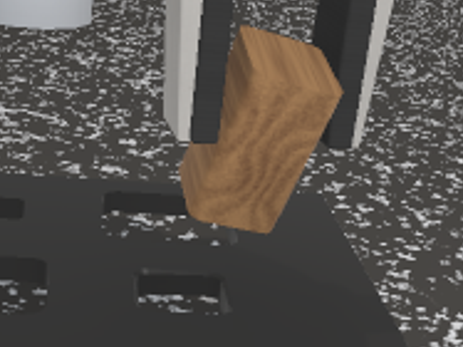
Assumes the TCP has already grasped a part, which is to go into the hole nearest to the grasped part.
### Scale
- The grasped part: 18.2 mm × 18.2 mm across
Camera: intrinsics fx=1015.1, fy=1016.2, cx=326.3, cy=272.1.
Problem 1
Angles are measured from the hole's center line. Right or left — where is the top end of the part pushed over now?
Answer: It is pushed over to the right.
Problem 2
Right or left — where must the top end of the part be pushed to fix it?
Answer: It must be pushed to the left.
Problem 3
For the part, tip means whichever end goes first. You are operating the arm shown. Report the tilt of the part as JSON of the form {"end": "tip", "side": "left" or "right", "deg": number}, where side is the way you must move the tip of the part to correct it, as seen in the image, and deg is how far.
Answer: {"end": "tip", "side": "right", "deg": 15.6}
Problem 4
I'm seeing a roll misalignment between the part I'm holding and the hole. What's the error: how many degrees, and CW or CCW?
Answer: 6.9° CCW
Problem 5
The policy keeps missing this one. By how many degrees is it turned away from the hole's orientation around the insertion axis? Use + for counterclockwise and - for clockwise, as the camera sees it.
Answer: 6.9°
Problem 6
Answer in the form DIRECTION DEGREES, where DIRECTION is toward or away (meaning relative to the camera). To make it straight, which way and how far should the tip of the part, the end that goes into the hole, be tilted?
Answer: toward 13.1
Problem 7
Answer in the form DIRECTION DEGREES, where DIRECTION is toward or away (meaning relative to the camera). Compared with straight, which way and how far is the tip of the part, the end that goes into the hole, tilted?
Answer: away 13.1
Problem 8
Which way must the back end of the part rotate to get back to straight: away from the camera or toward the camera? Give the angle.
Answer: Away from the camera, 13.1°
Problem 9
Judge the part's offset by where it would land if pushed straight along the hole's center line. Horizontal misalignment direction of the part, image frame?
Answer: right
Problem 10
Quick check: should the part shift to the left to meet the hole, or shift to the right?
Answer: It should shift to the left.
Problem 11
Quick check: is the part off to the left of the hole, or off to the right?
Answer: It's off to the right.
